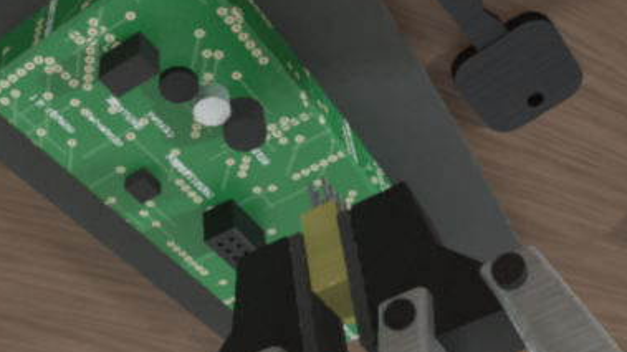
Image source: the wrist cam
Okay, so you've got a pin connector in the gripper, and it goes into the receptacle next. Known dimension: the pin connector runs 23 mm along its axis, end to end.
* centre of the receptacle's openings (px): (236, 253)
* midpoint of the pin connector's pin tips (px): (327, 193)
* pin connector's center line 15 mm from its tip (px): (340, 263)
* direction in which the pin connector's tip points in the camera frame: [-0.01, -0.78, 0.63]
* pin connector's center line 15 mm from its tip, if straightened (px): (340, 263)
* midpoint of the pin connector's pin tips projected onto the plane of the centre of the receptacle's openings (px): (322, 167)
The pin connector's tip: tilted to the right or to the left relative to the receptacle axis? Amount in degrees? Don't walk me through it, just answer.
0.1° left
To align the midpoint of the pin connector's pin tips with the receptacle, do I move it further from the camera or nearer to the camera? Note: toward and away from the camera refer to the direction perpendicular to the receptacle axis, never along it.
further
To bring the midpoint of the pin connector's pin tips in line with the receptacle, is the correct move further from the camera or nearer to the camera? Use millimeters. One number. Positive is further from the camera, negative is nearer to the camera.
+20
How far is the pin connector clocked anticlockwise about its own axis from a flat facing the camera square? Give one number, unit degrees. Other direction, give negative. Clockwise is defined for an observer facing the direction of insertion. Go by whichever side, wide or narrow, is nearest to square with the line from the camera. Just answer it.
+20.6
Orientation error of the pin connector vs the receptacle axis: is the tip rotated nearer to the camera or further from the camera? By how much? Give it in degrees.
0.1° nearer
